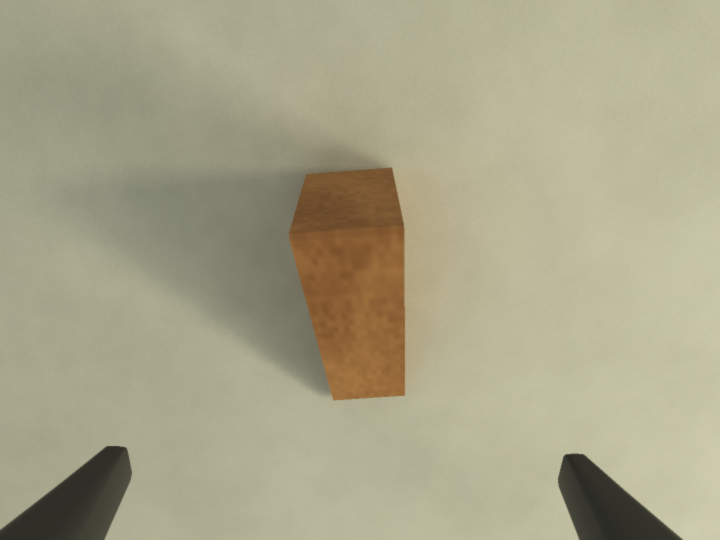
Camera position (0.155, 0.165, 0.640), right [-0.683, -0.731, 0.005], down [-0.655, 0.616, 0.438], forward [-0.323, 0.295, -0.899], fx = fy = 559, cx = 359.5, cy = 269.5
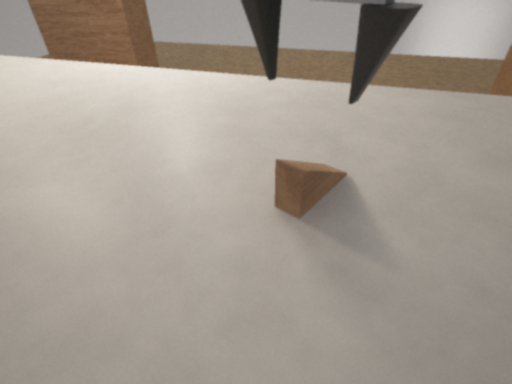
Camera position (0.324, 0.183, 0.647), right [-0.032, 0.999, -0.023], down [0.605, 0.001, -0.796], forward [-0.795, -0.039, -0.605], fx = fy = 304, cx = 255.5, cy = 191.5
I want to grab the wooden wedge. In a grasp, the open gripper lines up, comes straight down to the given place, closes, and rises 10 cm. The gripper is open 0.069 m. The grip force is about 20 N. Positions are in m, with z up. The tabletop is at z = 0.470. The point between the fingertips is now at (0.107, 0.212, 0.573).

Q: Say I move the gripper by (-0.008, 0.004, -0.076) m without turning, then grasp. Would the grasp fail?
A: No.

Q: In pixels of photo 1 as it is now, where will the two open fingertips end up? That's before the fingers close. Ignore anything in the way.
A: (240, 288) and (478, 293)

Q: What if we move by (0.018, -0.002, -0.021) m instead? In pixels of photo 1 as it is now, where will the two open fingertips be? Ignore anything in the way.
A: (99, 314) and (476, 322)

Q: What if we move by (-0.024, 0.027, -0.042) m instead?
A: (202, 445) and (472, 449)

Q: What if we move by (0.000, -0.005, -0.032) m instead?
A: (198, 336) and (529, 343)

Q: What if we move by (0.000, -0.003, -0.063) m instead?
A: (226, 272) and (491, 278)

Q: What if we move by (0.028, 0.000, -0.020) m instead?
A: (40, 289) and (434, 298)

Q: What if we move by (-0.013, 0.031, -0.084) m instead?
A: (199, 336) and (416, 340)
